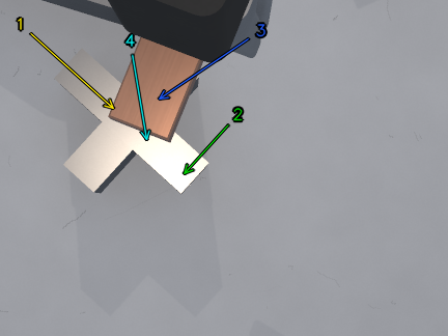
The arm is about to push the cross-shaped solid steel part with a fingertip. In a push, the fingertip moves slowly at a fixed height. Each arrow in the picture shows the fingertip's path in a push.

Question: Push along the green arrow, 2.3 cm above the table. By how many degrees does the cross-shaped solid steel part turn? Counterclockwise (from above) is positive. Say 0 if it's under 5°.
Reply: -26
